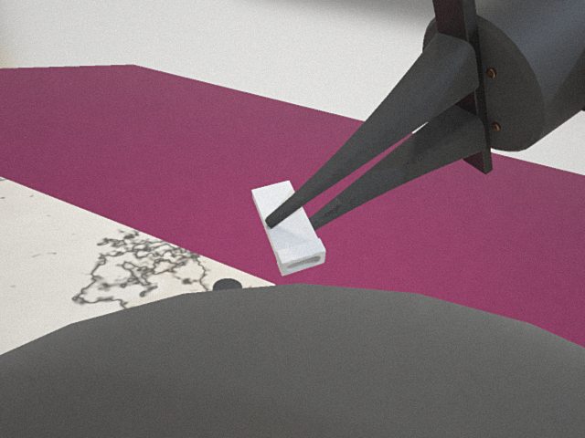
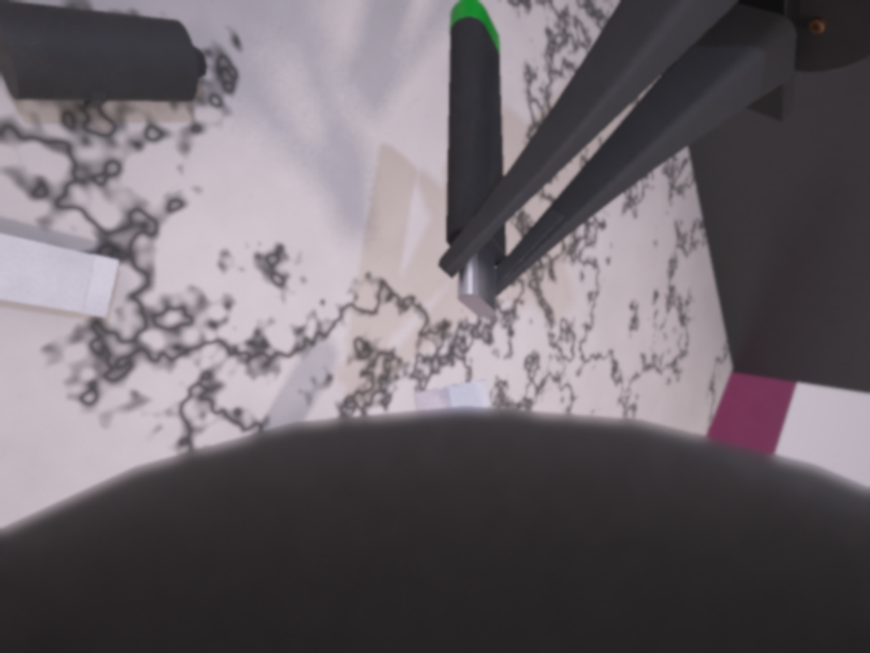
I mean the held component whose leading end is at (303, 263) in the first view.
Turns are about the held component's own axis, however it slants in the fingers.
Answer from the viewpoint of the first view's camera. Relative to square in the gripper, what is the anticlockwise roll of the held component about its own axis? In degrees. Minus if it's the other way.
-27
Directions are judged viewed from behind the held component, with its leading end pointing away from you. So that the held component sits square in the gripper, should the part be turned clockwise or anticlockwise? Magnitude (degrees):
clockwise, 27 degrees
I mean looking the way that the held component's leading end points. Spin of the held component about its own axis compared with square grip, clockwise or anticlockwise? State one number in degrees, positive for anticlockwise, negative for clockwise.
27
